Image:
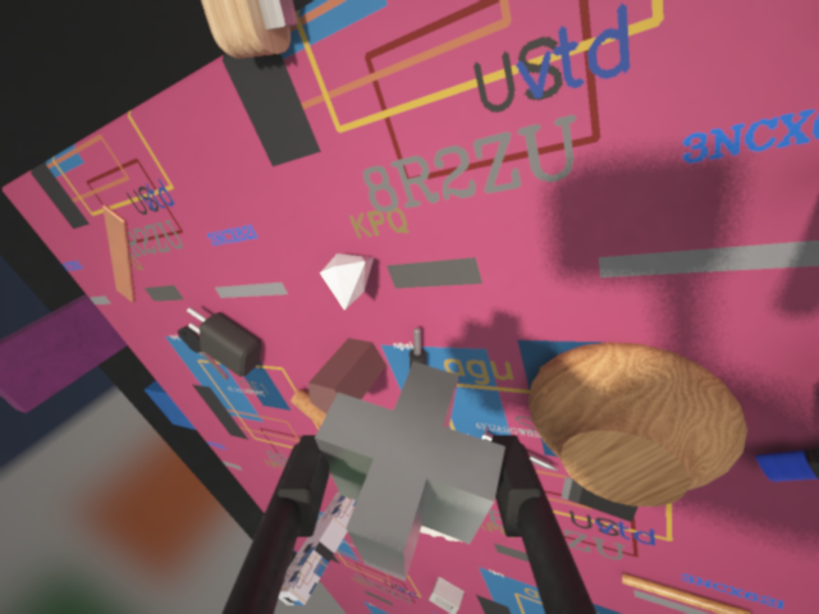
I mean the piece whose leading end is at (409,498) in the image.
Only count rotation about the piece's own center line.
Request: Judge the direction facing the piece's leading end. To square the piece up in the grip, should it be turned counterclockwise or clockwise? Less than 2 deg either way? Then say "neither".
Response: Clockwise

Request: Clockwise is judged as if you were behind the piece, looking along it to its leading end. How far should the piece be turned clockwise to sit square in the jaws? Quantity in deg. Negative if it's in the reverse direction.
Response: -19
